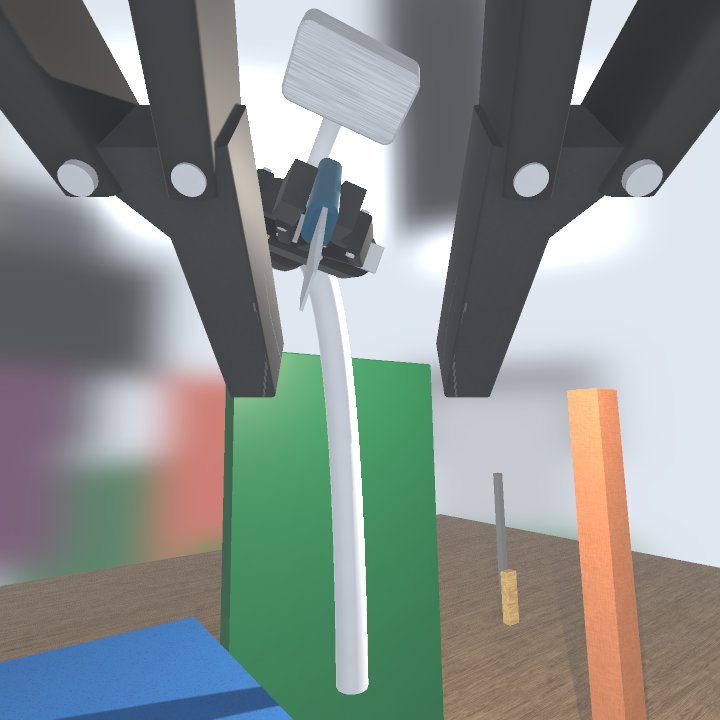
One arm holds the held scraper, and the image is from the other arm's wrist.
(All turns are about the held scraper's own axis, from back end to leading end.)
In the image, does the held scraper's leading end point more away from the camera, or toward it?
toward
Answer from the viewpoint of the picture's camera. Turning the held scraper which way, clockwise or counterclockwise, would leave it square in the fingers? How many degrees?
clockwise, 3°
